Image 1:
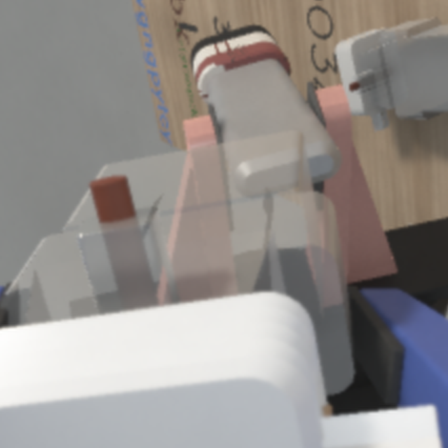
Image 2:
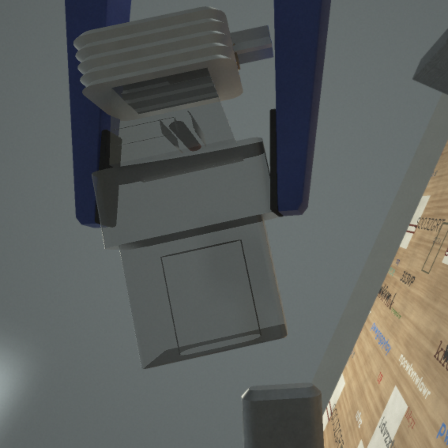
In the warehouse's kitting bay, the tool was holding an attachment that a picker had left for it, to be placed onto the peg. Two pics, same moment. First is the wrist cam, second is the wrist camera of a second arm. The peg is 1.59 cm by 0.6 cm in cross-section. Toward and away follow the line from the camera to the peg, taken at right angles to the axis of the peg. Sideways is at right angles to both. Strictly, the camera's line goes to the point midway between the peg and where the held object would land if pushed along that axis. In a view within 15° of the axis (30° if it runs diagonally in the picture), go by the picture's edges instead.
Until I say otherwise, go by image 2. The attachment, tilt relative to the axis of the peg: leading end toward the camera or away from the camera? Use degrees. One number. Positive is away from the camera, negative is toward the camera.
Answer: -2
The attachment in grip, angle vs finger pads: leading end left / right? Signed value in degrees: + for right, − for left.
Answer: +10
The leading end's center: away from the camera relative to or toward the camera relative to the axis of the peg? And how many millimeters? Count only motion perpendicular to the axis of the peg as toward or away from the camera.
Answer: away, 1 mm
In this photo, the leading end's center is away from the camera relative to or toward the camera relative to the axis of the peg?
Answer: away
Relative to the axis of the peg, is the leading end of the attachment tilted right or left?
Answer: right
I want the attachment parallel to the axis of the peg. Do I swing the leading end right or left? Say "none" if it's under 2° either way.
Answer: left
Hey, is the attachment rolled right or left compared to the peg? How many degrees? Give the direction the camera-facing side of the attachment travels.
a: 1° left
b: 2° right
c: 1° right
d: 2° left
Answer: d
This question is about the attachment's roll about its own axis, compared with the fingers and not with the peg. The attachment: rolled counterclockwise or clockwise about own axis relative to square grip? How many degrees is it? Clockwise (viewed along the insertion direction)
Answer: counterclockwise, 14°
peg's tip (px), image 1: (288, 173)
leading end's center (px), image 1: (211, 208)
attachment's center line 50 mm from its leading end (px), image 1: (155, 405)
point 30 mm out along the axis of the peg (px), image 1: (326, 252)
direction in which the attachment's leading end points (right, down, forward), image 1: [0.16, -0.45, 0.88]
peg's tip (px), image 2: (281, 386)
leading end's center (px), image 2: (220, 344)
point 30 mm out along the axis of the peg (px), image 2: (274, 236)
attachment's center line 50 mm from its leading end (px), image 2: (173, 108)
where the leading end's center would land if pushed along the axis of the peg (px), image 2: (222, 388)
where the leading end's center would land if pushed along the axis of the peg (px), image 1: (207, 188)
